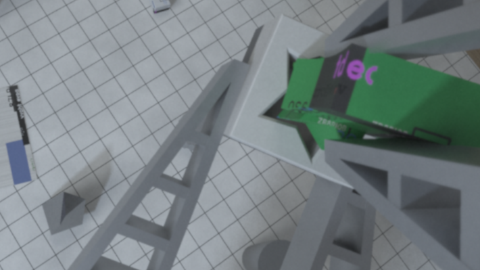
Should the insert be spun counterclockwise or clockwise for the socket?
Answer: Clockwise

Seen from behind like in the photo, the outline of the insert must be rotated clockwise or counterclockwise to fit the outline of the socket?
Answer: clockwise
